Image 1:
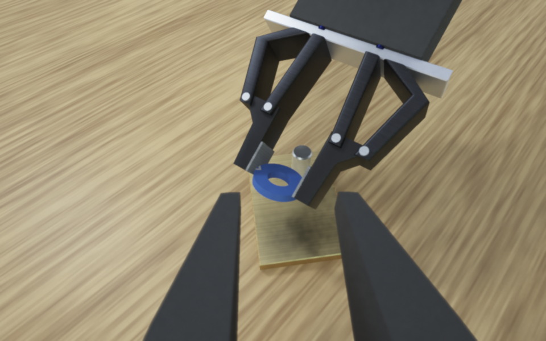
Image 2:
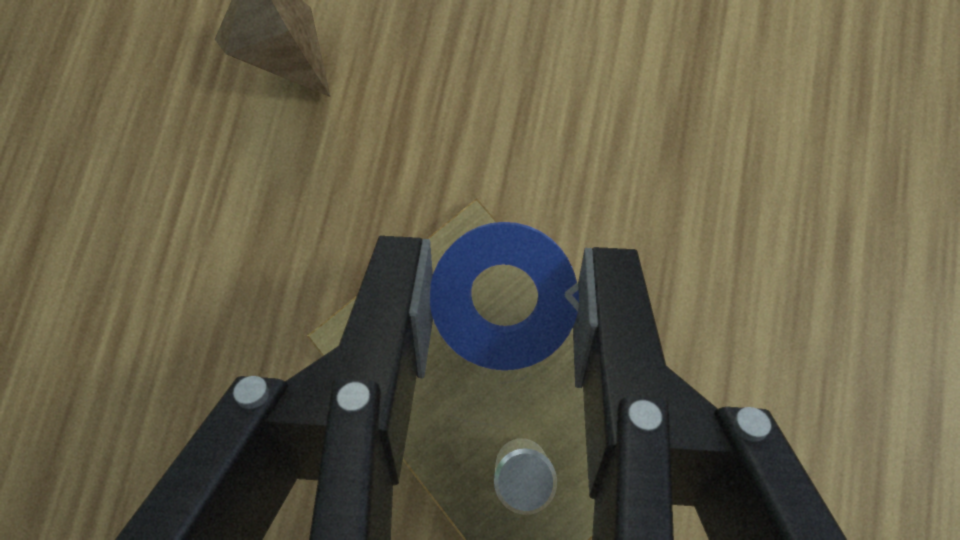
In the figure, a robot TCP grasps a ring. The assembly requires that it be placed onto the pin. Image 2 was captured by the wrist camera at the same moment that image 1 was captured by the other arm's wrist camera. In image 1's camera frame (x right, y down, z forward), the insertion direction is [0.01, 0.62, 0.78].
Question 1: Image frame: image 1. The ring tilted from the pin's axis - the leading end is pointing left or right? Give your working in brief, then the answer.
Leading end at [277, 185]
10 mm back along its center line: [281, 170]
If it were straight, that would be at [277, 174]
The difference has a component of 3.9 px right
At about 1.87 px/mm, that's 3.9 / 1.87 = 2.1 mm
Its rear end leans asin(2.1 / 10) = 12° that way, so its leading end points left
So: left
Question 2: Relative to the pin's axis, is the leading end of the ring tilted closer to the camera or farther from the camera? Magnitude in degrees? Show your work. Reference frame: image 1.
If it were straight, the ring would be seen about 36° from end-on
It's seen about 54° from end-on
Its rear end leans 54 - 36 = 18° farther from the camera, so its leading end points closer to the camera
So: closer, 18 degrees
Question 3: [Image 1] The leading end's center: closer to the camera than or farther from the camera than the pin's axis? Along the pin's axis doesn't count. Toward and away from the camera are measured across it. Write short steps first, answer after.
Leading end at [277, 185], pin at [302, 151]
Gap along the axis ≈ 9.6 mm
Pushed straight on, it lands at [277, 194]
Its miss has a component of 44.5 px closer to the camera
Scale that way ≈ 1.29 px/mm
Offset = 44.5 / 1.29 = 34.5 mm
So: closer
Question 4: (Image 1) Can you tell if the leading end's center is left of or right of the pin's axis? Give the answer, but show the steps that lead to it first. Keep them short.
Leading end at [277, 185], pin at [302, 151]
Gap along the axis ≈ 9.6 mm
Pushed straight on, it lands at [277, 194]
Its miss has a component of 22.8 px left
Scale that way ≈ 1.65 px/mm
Offset = 22.8 / 1.65 = 13.8 mm
So: left
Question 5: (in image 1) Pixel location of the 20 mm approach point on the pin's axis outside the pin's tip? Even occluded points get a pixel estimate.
[304, 128]
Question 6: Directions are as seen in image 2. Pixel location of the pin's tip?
[525, 481]
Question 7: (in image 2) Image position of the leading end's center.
[504, 293]
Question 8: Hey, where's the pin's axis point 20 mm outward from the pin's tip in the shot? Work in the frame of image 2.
[529, 499]
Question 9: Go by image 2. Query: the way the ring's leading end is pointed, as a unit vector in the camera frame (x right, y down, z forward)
[0.08, -0.17, 0.98]
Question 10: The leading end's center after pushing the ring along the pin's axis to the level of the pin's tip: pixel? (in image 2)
[504, 300]
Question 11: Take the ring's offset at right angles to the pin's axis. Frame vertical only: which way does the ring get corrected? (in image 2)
Toward the bottom
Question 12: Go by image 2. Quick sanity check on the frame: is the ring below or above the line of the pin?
Above
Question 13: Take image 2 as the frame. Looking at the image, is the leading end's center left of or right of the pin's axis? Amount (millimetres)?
left, 4.0 mm
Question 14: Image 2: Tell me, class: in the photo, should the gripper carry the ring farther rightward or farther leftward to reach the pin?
It should carry it farther rightward.
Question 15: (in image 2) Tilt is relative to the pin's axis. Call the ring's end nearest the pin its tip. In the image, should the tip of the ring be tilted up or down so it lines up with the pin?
down
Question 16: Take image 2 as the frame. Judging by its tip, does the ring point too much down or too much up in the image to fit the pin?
up
